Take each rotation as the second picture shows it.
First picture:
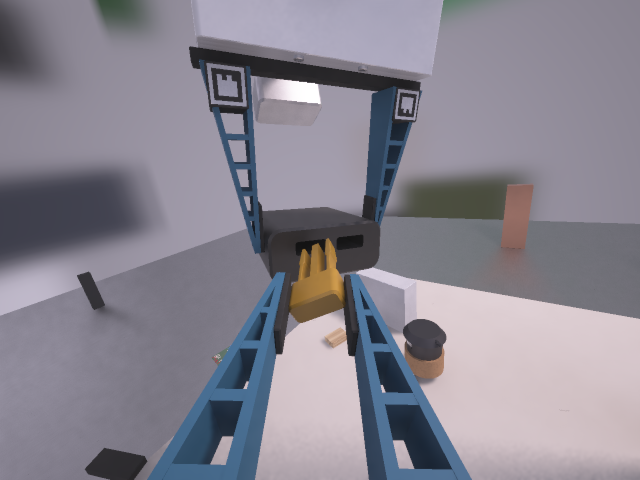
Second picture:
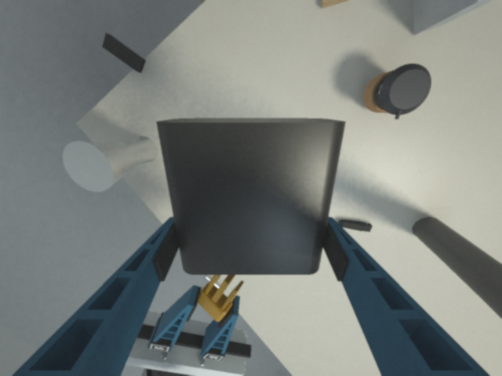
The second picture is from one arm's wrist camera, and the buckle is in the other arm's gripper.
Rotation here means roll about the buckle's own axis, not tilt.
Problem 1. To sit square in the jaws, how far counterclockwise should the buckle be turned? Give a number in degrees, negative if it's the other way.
29
